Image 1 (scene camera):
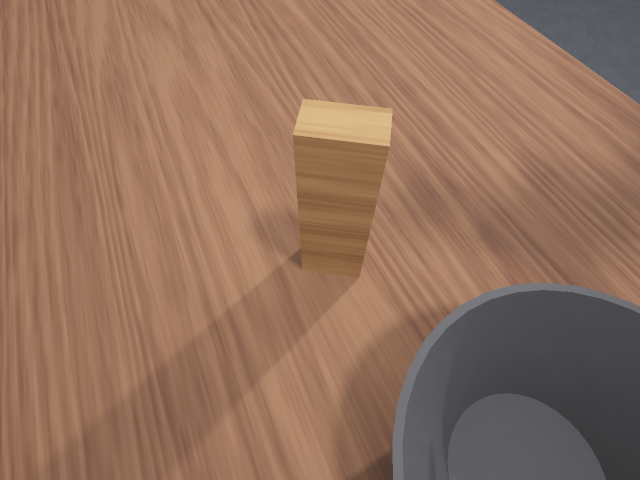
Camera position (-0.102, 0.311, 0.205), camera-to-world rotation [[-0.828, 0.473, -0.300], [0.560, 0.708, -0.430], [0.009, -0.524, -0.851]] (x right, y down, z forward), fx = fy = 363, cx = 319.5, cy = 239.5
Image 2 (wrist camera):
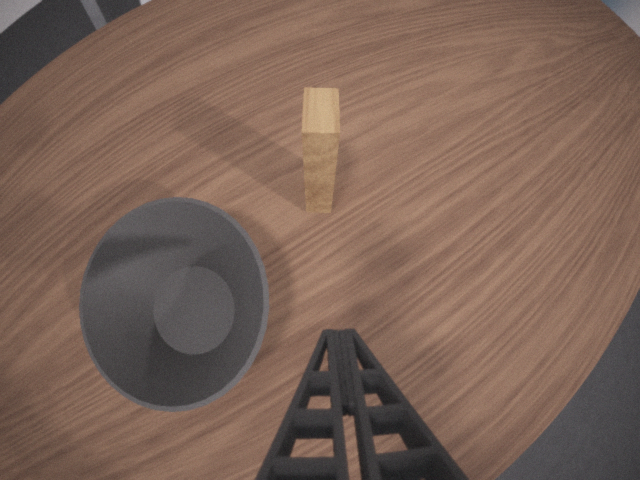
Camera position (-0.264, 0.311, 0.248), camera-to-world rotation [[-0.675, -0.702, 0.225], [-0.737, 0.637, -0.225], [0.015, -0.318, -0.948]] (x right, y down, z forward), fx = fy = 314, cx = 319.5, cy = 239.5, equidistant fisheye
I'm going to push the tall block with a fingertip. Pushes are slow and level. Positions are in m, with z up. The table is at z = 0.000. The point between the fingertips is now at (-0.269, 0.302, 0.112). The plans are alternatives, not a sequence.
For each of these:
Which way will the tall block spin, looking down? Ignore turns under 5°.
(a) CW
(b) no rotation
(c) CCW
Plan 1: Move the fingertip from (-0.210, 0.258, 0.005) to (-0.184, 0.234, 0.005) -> b
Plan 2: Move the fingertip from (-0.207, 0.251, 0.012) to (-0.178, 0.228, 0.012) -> b
